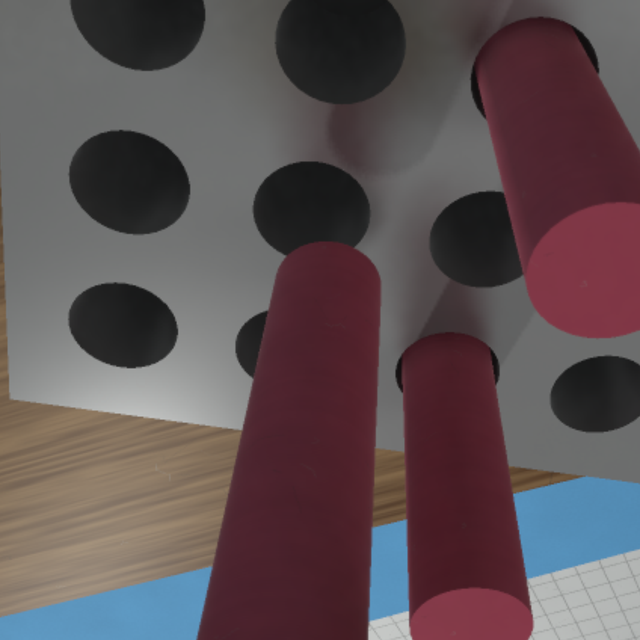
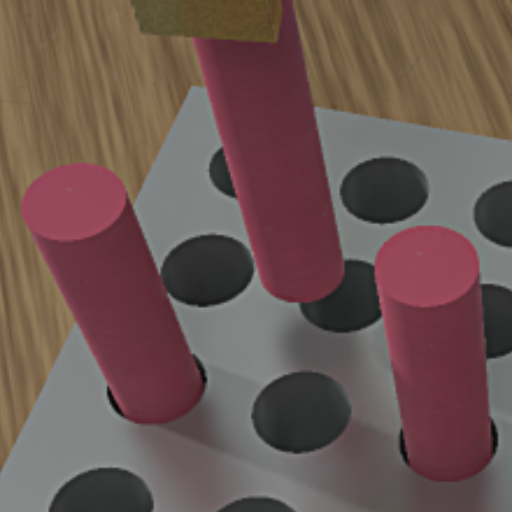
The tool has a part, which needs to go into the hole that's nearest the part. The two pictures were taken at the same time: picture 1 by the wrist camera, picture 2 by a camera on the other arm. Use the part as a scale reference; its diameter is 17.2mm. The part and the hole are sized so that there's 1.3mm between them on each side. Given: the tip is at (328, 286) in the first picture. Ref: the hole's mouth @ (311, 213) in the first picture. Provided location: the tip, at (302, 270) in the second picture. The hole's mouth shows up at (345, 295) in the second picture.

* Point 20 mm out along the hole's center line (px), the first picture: (302, 282)
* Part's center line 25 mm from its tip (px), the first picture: (314, 392)
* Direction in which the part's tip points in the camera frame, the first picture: [0.02, -0.51, 0.86]
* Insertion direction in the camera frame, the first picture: [0.00, -0.51, 0.86]
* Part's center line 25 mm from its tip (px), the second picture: (280, 179)
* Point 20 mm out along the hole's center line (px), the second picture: (331, 230)
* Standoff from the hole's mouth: 11.5 mm
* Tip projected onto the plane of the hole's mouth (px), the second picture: (311, 306)
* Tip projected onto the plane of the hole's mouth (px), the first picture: (331, 247)

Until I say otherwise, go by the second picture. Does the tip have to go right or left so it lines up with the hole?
Right

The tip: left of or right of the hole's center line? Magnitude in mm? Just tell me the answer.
7.5 mm left

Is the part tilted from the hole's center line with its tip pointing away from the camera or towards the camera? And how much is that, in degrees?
1° towards

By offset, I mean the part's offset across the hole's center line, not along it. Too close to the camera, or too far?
Too close.

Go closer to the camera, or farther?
Farther.
